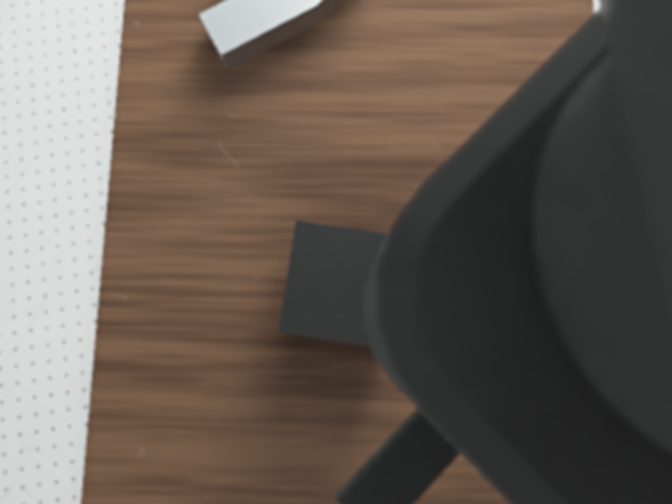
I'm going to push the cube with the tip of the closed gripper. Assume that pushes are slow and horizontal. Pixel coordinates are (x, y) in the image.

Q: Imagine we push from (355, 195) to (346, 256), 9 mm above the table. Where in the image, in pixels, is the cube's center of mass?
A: (342, 286)

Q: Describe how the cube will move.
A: It slides along with almost no turn.
